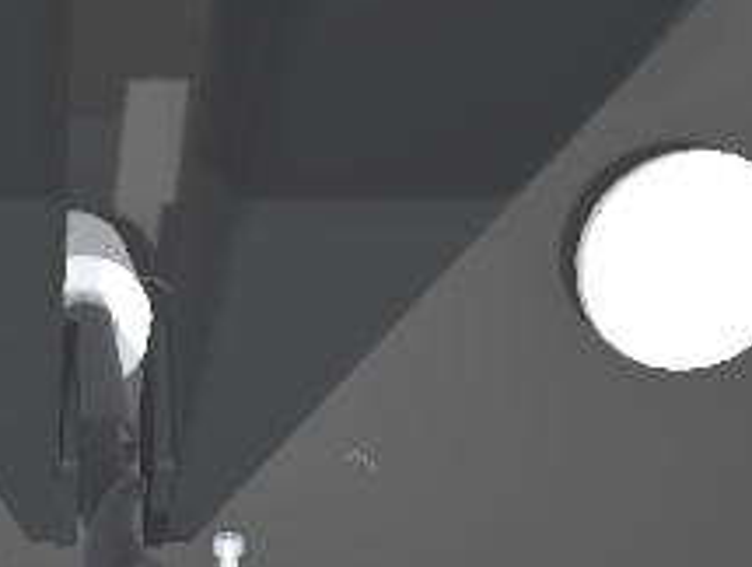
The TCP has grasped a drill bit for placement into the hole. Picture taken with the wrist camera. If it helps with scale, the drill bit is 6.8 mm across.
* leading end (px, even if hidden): (83, 327)
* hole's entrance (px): (83, 325)
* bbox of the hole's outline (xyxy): [53, 295, 113, 354]
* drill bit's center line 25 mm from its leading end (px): (96, 405)
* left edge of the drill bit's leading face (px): (60, 328)
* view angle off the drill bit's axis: 19°
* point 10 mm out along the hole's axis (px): (85, 341)
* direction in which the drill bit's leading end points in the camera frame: [-0.02, -0.41, 0.91]
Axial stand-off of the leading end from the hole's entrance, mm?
Hard to tell when looking along the axis: probably 0 to 13 mm. A look from the side would settle it.
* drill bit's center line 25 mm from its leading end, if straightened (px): (91, 372)
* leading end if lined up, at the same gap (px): (83, 327)
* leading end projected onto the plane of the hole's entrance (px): (83, 325)
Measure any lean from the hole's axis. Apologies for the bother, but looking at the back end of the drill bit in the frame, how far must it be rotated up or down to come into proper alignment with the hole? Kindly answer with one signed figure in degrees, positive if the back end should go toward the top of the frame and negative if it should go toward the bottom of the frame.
+8°
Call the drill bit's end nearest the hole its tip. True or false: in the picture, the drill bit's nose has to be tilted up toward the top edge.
False
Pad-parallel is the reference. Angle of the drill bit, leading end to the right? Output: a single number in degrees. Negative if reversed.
-1
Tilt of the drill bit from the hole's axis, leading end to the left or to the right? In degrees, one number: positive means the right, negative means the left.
-1
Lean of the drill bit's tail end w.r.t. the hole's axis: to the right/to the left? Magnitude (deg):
1° right
